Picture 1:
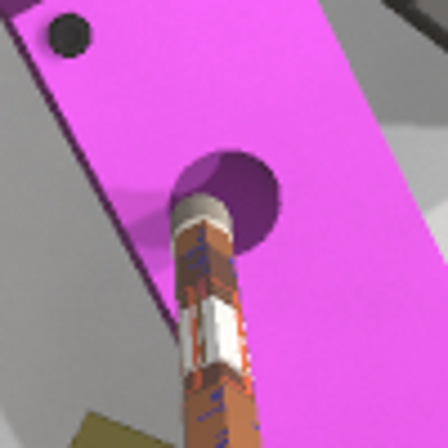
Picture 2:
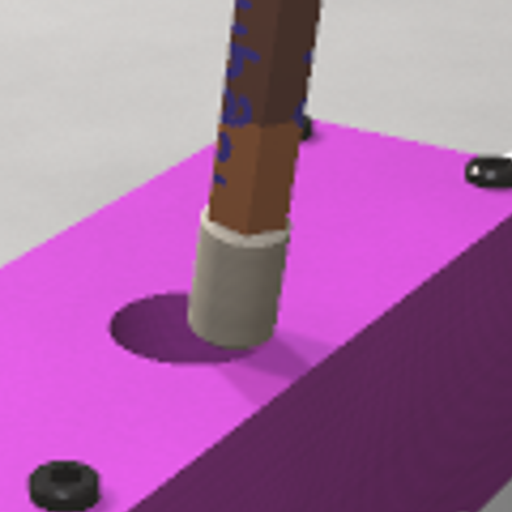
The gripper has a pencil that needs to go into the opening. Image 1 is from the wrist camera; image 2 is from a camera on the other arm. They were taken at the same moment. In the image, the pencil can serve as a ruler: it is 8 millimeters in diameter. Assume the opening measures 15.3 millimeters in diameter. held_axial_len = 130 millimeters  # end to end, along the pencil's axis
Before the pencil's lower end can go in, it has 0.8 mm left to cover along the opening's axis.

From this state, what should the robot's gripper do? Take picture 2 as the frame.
Swing the pencil's rear end 6° left and 10° to the far side, pivoting on its leading end. Move the pencil 3.5 mm left. Then push it straight in.
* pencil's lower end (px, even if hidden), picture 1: (199, 221)
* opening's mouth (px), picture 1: (224, 204)
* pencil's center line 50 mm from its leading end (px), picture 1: (211, 342)
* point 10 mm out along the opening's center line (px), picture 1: (243, 225)
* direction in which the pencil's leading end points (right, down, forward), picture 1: [0.18, -0.31, 0.93]
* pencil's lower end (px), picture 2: (230, 330)
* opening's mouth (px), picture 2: (191, 327)
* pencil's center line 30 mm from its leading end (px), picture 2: (271, 43)
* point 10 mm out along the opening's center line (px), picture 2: (192, 227)
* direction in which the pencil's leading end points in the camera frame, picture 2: [-0.05, 0.83, 0.56]
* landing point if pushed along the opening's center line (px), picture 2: (230, 337)
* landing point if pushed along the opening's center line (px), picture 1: (198, 220)

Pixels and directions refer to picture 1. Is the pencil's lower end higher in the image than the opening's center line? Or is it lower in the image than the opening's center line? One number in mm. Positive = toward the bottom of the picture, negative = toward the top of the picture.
2.2
